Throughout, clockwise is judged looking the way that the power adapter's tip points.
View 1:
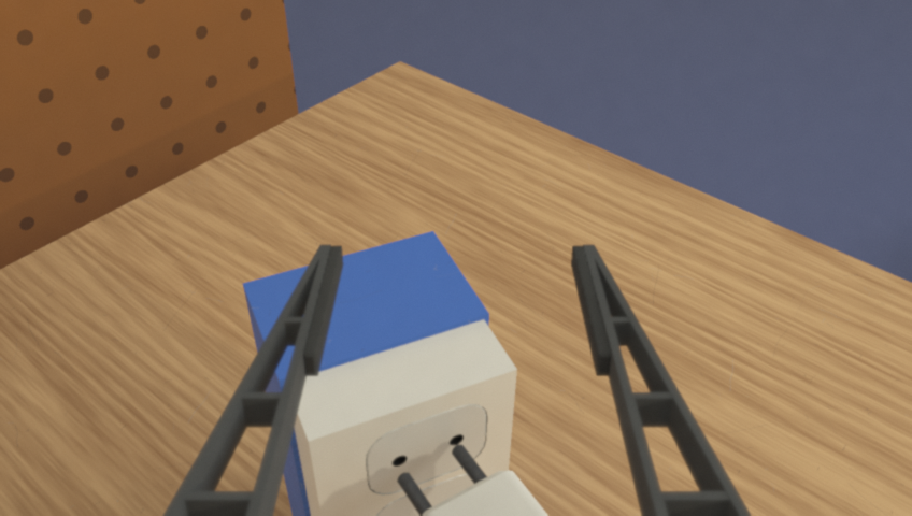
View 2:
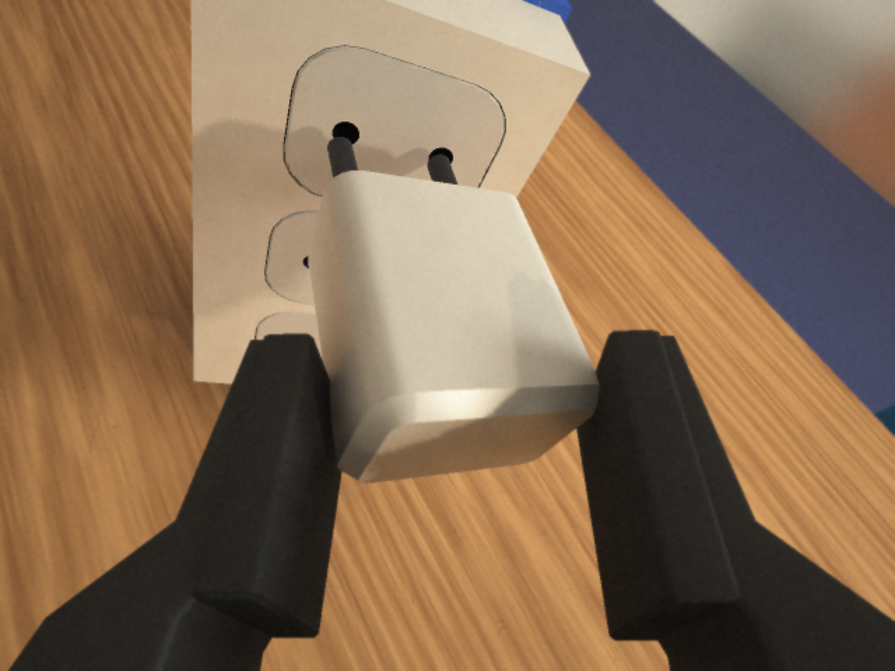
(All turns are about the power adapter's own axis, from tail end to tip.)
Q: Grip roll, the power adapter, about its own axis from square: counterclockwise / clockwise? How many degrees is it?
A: clockwise, 24°
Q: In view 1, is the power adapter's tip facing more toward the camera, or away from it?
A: away
